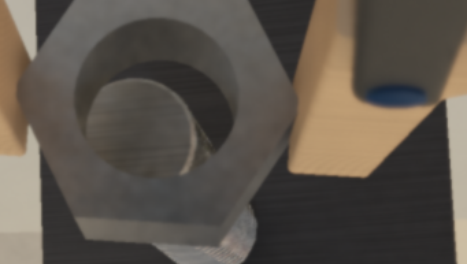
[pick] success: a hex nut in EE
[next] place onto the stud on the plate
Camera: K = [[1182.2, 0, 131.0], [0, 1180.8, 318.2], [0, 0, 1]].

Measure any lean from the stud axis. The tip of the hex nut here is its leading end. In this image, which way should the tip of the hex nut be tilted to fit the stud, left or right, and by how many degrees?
Right, 9.4 degrees
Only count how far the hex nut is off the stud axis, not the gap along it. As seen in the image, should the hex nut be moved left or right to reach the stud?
Left
